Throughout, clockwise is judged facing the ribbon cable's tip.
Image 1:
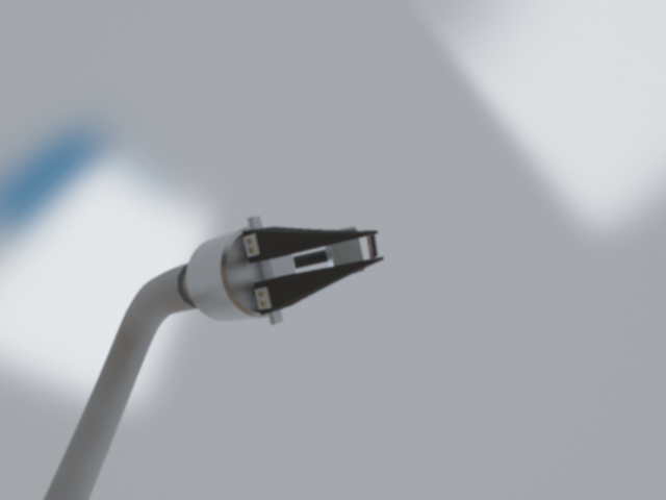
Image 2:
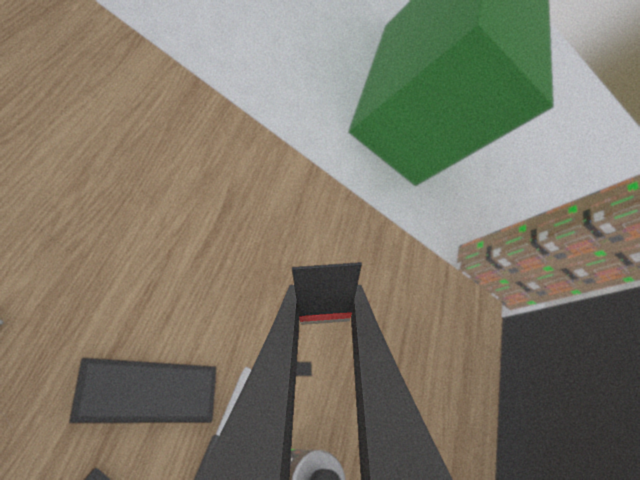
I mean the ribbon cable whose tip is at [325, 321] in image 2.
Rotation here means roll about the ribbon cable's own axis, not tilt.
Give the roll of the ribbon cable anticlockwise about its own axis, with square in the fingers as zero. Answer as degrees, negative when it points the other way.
-4.6
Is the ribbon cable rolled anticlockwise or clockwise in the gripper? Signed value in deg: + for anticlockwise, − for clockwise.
-4.6
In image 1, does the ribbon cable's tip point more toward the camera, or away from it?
Toward
